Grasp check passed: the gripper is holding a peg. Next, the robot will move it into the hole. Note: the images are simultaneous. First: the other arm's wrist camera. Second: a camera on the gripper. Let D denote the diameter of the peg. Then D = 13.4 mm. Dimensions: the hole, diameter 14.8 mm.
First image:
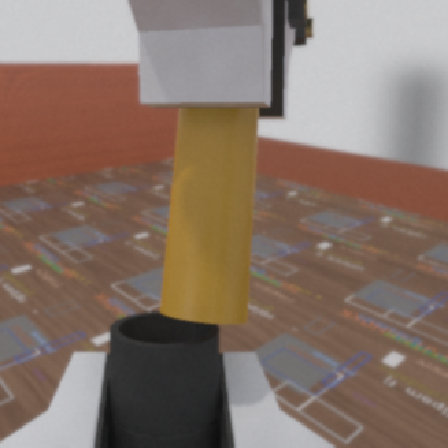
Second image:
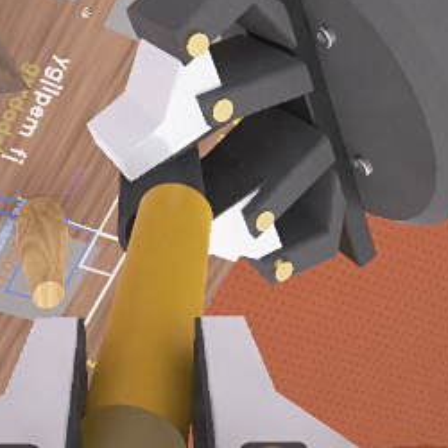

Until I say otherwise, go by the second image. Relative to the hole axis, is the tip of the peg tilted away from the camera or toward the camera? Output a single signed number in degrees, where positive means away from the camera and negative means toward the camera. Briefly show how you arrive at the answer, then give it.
If it were straight, the peg would be seen about 41° from end-on
It's seen about 39° from end-on
Its back end leans 41 - 39 = 2° toward the camera, so its tip points away from the camera
Final answer: +2
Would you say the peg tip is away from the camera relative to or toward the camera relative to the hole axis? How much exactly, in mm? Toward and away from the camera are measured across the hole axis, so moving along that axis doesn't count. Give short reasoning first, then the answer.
The second image: tip at (175, 214), hole at (163, 233)
The first image: tip at (203, 316), hole at (164, 327)
Let g be the gap along the axis, d the offset away from the second image's camera, and s the offset to the right in the second image
s ≈ 2.4 mm
In the second image it looks -3.1 mm out along the axis: 0.68 g + 0.74 d - 0.01 s = -3.1
In the first image it looks 5.9 mm across the axis (right is positive): -0.96 d - 0.29 s = 5.9
Solving: g = 3.0 mm, d = -6.9 mm
Final answer: toward, 6.9 mm
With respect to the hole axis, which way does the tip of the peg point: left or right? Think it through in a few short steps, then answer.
Tip at (175, 214)
30 mm back along its center line: (148, 355)
If it were straight, that would be at (187, 364)
The difference has a component of 38.1 px left
At about 7.3 px/mm, that's 38.1 / 7.3 = 5.2 mm
Its back end leans asin(5.2 / 30) = 10° that way, so its tip points right
Final answer: right
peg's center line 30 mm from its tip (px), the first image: (217, 126)
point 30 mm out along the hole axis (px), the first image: (164, 141)
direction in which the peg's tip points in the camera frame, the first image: [-0.10, 0.97, -0.24]
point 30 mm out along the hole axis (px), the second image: (171, 379)
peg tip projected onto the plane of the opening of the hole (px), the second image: (174, 203)
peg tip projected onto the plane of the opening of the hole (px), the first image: (203, 336)
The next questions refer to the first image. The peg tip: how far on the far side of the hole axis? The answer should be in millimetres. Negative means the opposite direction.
-4.0
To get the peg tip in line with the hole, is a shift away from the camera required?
yes
